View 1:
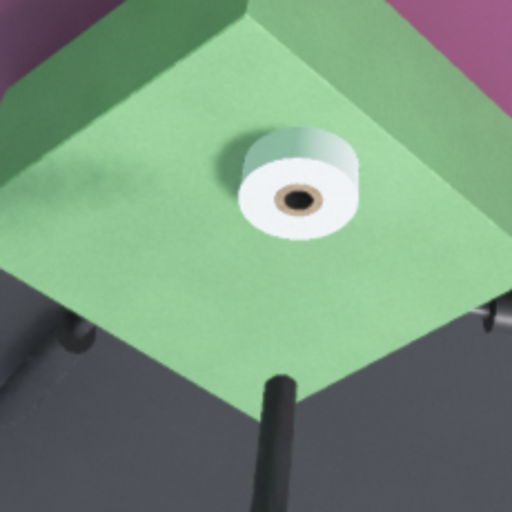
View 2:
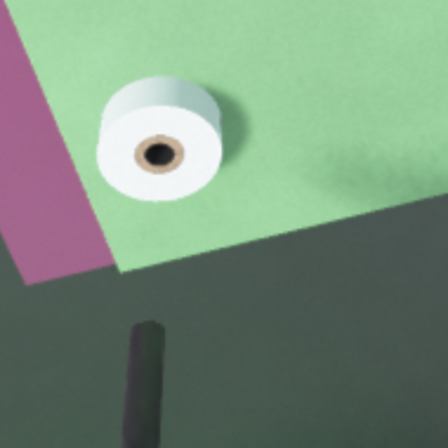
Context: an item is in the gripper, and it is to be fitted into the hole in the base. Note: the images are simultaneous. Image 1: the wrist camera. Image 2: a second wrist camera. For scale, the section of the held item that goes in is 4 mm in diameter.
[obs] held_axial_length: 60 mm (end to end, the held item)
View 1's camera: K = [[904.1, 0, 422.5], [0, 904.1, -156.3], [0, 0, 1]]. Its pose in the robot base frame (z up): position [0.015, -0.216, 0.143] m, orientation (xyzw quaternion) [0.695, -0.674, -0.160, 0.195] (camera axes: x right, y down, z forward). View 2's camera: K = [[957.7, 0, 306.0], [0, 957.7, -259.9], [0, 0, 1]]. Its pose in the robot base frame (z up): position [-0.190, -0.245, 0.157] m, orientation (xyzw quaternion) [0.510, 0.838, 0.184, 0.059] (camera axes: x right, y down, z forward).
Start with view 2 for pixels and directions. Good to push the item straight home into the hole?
Yes. It's lined up and straight, so push it straight in.
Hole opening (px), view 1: (298, 200)
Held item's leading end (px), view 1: (281, 380)
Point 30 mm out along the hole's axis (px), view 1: (277, 415)
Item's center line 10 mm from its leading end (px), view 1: (272, 471)
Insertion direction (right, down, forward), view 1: [-0.04, -0.49, 0.87]
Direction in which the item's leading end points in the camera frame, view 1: [-0.04, -0.49, 0.87]
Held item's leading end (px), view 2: (148, 327)
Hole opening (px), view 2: (159, 154)
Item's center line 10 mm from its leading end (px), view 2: (141, 417)
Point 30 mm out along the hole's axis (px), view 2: (145, 363)
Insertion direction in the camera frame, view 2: [-0.09, -0.37, 0.93]
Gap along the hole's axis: 25.9 mm
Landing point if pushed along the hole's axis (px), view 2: (160, 154)
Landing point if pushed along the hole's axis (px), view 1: (298, 200)

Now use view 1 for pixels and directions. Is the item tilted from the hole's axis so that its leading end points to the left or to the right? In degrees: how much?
0 degrees
